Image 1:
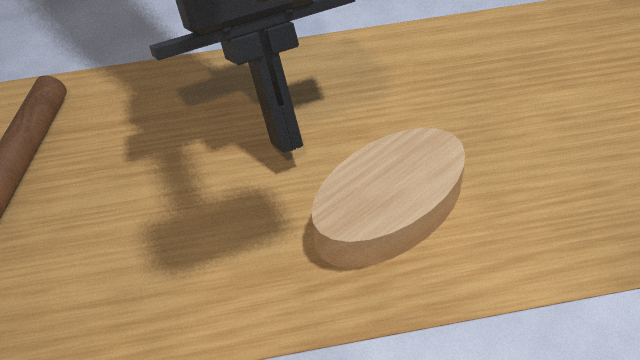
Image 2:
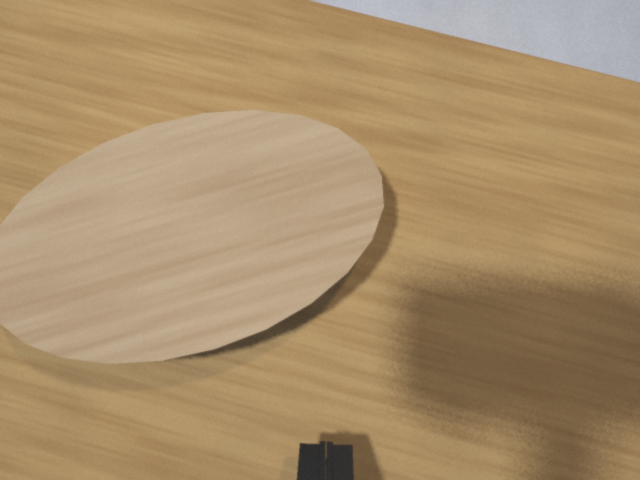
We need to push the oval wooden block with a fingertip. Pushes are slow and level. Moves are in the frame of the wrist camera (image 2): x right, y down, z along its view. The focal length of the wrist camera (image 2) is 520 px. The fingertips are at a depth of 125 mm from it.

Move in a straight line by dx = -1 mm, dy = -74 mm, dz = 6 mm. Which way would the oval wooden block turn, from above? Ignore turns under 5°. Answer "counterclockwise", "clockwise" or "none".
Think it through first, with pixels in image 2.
The push goes from [325, 477] to [322, 169].
In image 2, it goes mostly up.
The center of mass is at [194, 238].
The push's line passes right of the center of mass.
Pushing up, right of the center of mass, turns it counterclockwise.
Answer: counterclockwise
